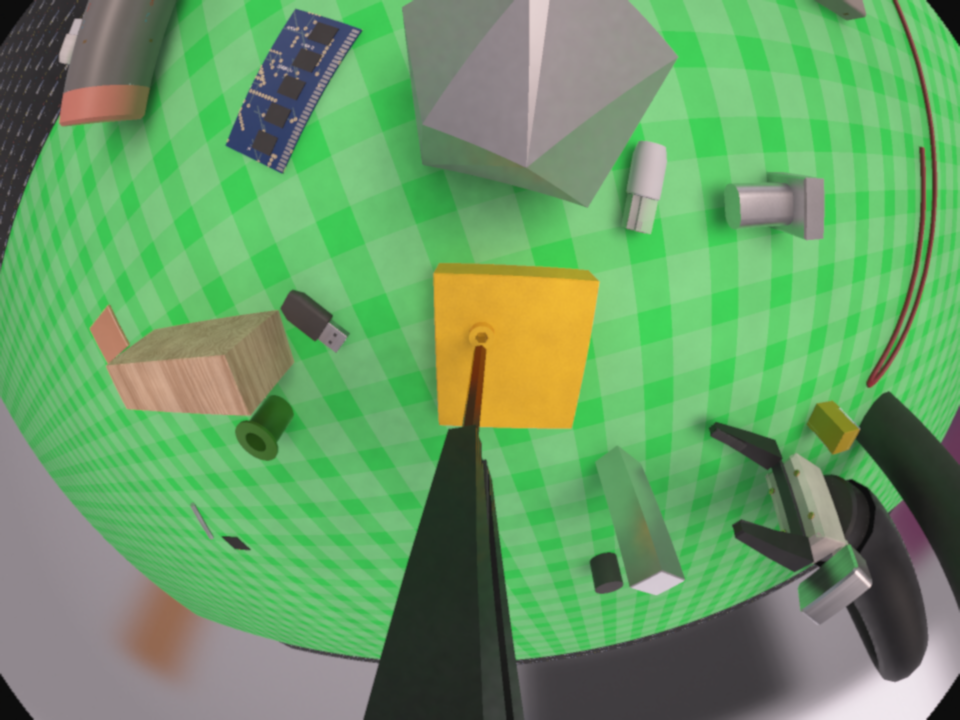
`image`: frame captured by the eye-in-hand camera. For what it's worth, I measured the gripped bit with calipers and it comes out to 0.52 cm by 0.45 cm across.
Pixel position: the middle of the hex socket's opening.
[481, 338]

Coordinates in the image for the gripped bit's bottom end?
[480, 350]

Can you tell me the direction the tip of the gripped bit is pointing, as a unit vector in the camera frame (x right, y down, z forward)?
[0.06, -0.48, 0.87]

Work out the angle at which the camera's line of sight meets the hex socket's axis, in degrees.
26°

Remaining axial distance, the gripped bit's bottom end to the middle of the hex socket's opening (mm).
9.6 mm

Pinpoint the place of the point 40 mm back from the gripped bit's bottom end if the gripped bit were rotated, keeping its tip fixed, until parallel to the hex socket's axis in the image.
[477, 415]

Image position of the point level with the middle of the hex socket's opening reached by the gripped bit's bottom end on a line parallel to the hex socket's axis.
[480, 339]

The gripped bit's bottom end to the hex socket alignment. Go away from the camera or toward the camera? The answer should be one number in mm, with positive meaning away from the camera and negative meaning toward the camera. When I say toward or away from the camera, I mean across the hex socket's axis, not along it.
-0.5

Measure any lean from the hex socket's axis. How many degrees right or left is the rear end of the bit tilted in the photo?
2° left.

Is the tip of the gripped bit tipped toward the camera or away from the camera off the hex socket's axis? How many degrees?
Away, 1°

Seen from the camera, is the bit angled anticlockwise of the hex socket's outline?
Yes
